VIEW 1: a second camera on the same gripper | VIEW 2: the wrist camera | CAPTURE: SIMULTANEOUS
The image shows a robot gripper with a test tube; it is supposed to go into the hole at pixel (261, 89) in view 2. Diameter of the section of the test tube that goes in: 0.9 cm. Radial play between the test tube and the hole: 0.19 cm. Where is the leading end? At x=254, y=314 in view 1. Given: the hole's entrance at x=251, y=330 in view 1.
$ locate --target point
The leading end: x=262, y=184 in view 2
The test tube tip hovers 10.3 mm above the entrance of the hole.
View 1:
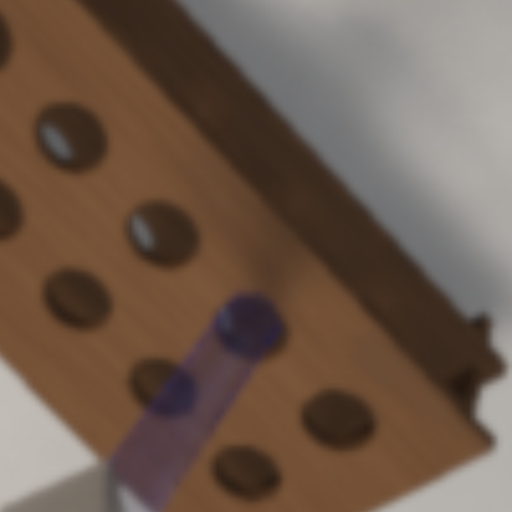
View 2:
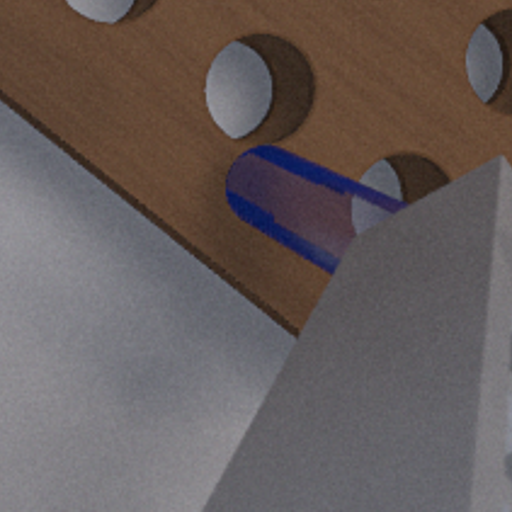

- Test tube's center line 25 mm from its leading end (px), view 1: x=202, y=389
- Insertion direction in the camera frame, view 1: [0.33, -0.49, 0.80]
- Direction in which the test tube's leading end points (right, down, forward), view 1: [0.39, -0.39, 0.83]
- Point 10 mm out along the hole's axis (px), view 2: x=278, y=89
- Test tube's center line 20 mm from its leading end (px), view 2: x=314, y=211
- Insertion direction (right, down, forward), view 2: [-0.31, 0.11, 0.95]
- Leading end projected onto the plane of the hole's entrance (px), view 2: x=245, y=180
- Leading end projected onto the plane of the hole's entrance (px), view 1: x=269, y=281

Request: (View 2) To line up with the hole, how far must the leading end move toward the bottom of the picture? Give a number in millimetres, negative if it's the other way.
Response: -10.5

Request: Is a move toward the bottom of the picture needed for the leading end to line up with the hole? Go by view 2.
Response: No

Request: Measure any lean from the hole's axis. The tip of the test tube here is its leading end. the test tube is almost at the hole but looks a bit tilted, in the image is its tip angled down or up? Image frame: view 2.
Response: its tip is angled up.
